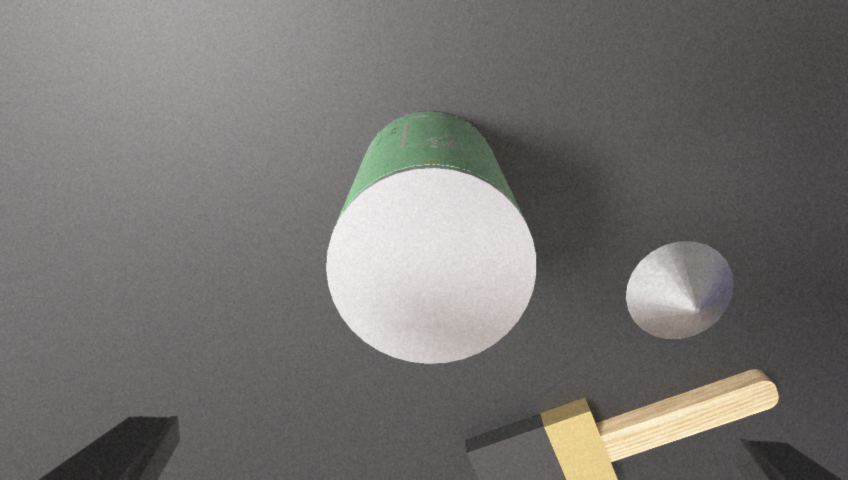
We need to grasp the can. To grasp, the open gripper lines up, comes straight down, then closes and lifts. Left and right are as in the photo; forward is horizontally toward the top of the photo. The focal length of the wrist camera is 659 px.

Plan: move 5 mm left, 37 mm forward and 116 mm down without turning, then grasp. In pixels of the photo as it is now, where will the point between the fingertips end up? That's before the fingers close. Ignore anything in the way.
(428, 136)

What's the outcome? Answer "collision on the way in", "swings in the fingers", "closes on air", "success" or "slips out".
slips out
